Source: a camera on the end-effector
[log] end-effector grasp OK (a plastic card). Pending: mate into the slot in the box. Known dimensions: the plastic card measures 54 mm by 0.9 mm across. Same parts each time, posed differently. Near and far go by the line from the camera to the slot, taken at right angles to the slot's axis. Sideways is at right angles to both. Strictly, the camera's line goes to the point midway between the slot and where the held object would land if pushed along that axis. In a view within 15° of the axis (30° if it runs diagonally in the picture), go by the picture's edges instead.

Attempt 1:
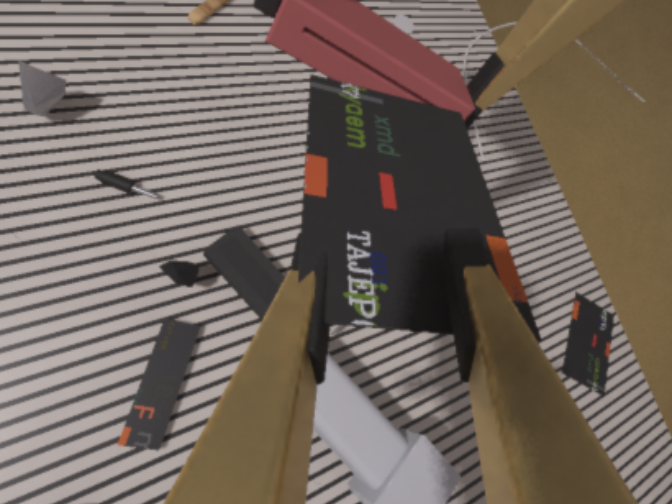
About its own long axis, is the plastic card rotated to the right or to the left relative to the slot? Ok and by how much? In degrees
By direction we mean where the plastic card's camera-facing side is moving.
14.3° left
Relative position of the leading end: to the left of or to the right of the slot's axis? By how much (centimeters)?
0.4 cm right
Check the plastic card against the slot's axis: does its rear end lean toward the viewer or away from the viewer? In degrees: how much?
5.0° away
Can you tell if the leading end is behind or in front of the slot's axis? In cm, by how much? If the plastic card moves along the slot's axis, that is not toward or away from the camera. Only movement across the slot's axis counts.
0.3 cm behind
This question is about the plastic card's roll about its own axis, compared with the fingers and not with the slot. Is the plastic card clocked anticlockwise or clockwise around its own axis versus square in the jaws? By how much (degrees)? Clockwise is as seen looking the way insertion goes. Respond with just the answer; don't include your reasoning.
20.7° clockwise
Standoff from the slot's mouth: 1.1 cm

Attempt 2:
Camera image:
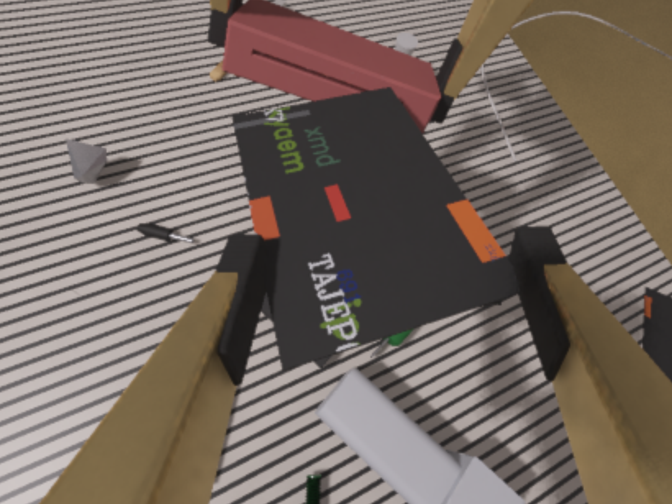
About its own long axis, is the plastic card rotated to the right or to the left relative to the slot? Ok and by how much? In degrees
21.6° left
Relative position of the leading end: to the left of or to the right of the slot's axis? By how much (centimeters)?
0.3 cm left
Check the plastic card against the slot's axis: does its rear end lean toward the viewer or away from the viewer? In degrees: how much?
2.7° away
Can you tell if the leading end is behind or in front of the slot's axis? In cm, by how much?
0.3 cm behind
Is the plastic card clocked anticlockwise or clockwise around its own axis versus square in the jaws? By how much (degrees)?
2.7° clockwise
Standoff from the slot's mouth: 1.4 cm

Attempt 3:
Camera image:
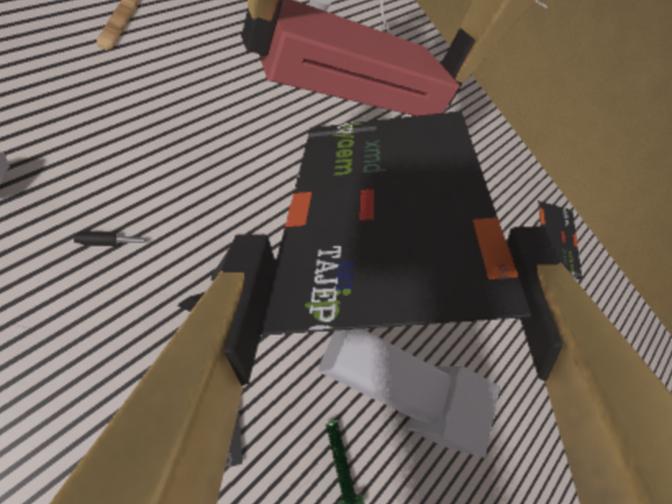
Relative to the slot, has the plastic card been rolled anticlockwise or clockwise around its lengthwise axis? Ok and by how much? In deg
31.9° anticlockwise
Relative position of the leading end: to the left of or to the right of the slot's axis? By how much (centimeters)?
0.4 cm left
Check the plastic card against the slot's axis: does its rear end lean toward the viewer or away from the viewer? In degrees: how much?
17.5° toward
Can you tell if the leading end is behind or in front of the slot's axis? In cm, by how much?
0.3 cm behind
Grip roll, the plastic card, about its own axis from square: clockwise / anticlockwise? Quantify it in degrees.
4.7° anticlockwise
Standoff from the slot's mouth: 2.0 cm

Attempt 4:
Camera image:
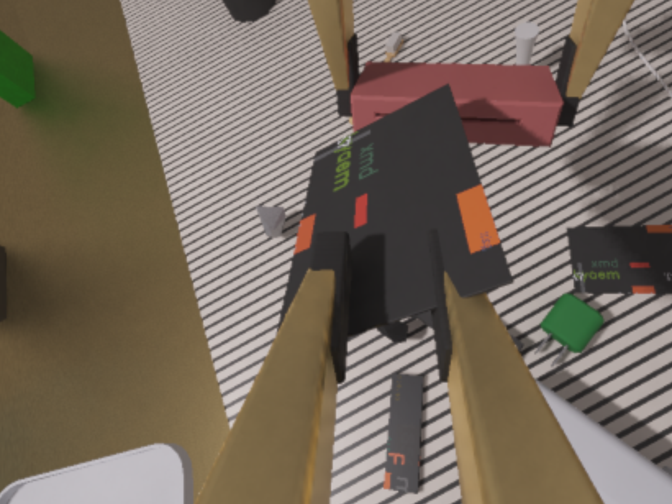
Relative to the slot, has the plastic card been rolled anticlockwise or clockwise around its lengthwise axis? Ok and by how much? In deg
27.6° anticlockwise
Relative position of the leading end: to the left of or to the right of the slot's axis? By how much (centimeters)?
2.4 cm left
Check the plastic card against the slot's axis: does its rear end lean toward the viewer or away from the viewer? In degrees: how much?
1.6° toward
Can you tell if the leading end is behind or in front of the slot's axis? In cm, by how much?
0.2 cm in front
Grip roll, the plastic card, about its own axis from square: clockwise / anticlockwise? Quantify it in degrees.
27.3° anticlockwise
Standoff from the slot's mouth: 1.4 cm
